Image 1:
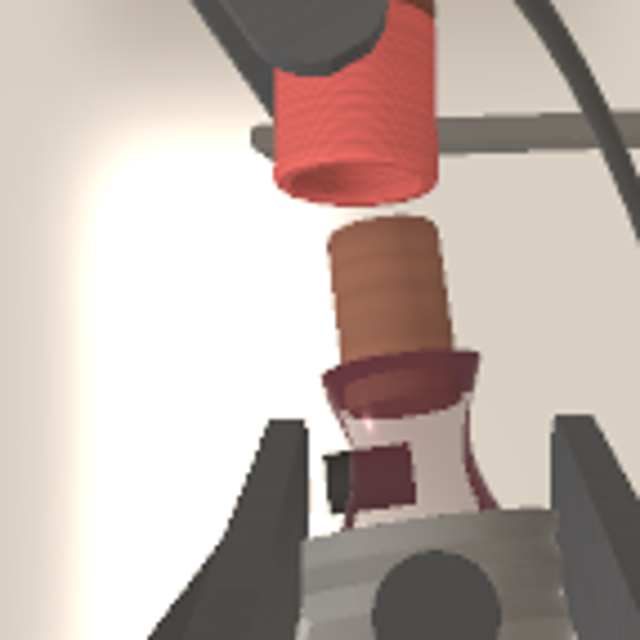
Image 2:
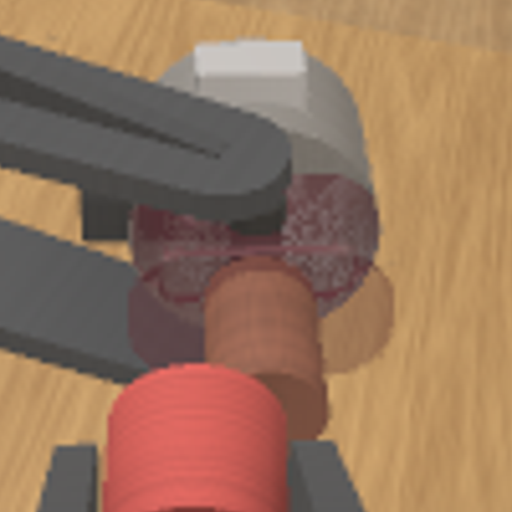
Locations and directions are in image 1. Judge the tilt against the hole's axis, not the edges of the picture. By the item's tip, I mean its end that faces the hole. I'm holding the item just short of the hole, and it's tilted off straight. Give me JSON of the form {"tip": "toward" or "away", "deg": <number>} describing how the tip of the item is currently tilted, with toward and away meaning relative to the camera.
{"tip": "away", "deg": 2}

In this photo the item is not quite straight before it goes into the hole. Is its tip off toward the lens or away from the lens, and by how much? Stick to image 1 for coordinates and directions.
Away from the lens, 2°

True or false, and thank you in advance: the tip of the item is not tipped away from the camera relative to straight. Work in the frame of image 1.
False

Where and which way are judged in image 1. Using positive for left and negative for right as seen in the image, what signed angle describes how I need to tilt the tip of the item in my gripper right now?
-7°

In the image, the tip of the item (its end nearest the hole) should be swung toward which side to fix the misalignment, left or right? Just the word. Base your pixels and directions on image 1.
right

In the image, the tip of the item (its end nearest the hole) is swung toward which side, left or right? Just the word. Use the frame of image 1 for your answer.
left

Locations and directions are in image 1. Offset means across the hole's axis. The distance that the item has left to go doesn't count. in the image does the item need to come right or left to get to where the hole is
left

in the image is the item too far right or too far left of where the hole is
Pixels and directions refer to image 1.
too far right

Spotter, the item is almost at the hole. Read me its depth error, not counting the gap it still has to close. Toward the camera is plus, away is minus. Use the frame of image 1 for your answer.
-7.7 mm

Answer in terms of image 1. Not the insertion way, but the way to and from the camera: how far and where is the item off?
7.7 mm too far from the camera
